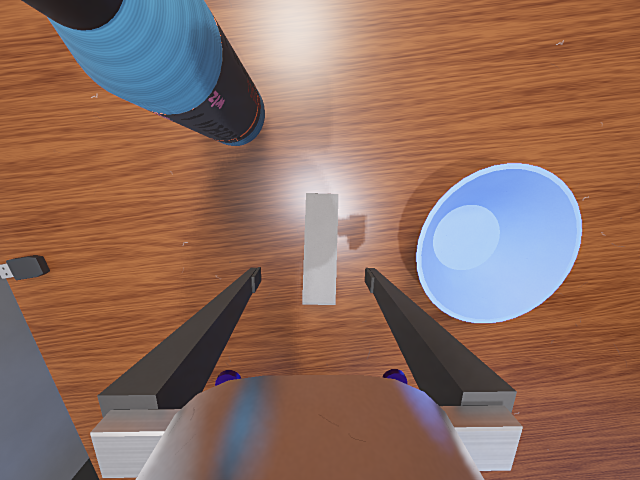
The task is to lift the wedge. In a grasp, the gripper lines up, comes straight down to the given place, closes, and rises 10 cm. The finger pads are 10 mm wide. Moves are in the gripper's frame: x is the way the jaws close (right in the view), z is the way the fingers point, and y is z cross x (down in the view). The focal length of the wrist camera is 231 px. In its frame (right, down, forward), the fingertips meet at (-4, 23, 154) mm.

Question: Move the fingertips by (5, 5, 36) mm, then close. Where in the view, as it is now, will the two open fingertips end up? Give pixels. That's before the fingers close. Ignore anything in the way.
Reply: (277, 262) and (361, 263)

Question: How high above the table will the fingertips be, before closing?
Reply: 18 mm

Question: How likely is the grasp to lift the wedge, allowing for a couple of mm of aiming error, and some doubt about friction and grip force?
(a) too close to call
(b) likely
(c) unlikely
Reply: a

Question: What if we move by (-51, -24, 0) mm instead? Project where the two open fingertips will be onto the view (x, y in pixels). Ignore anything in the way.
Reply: (178, 238) and (287, 239)

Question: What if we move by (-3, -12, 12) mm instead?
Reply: (260, 250) and (358, 251)

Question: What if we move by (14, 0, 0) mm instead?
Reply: (281, 273) and (384, 274)

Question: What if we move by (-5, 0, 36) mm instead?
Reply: (265, 257) and (349, 257)

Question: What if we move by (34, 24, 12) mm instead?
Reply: (312, 297) and (404, 298)

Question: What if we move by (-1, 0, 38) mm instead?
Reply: (270, 256) and (354, 257)

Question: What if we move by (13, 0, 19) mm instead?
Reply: (283, 264) and (375, 264)

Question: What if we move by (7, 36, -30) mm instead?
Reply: (265, 352) and (383, 352)
